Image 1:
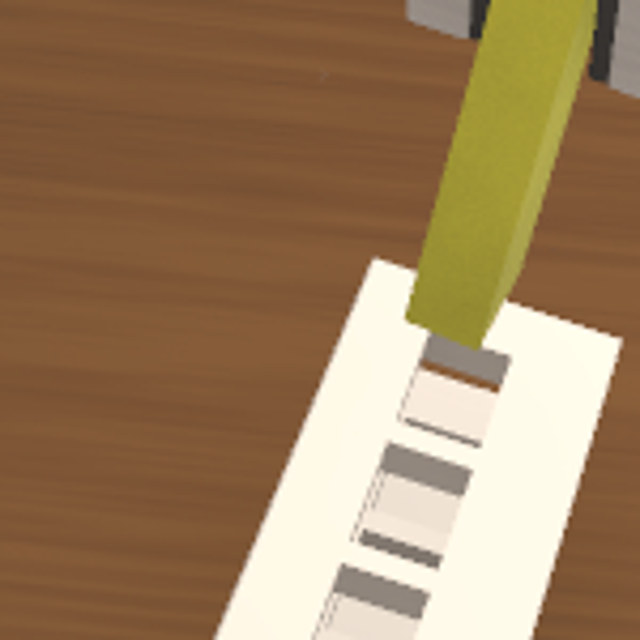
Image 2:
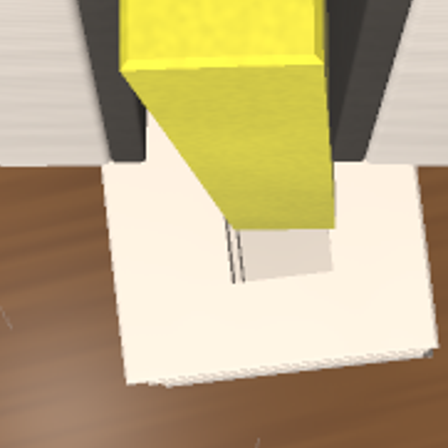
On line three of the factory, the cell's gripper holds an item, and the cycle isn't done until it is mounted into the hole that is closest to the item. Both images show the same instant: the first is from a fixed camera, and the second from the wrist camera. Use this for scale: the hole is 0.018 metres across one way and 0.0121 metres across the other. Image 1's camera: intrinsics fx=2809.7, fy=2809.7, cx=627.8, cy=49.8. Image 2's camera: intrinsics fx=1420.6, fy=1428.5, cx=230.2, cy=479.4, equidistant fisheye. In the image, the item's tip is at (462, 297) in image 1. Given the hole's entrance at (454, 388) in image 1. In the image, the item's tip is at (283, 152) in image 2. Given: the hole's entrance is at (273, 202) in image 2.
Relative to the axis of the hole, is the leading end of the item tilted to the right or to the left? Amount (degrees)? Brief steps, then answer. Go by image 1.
Leading end at (462, 297)
50 mm back along its center line: (543, 20)
If it were straight, that would be at (543, 20)
The difference has a component of 0.4 px to the right
At about 8.25 px/mm, that's 0.4 / 8.25 = 0.0 mm
Its back end leans asin(0.0 / 50) = 0° that way
Answer: 0°
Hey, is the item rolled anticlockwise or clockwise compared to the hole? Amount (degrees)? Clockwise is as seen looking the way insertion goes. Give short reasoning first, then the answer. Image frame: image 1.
Across its leading end, its midline runs from (428, 283) to (495, 311)
Matched to the hole, that would run from (427, 286) to (496, 309)
So it's rolled about 6° clockwise
Answer: Clockwise, 6°
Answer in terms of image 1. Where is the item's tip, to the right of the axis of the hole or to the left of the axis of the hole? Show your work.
Leading end at (462, 297), hole at (454, 388)
Gap along the axis ≈ 19.9 mm
Pushed straight in, it lands at (433, 395)
Its miss has a component of 18.1 px to the left
Scale that way ≈ 7.27 px/mm
Offset = 18.1 / 7.27 = 2.5 mm
Answer: Left
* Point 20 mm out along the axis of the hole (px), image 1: (483, 290)
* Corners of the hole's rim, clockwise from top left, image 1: (430, 329), (512, 356), (480, 448), (395, 420)
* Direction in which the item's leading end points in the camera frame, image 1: [-0.23, 0.73, 0.64]
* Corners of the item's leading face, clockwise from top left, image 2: (236, 81), (328, 79), (331, 225), (238, 226)
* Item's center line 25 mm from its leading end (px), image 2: (271, 105)
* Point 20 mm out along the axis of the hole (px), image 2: (264, 177)
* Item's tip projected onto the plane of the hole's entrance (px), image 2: (291, 179)
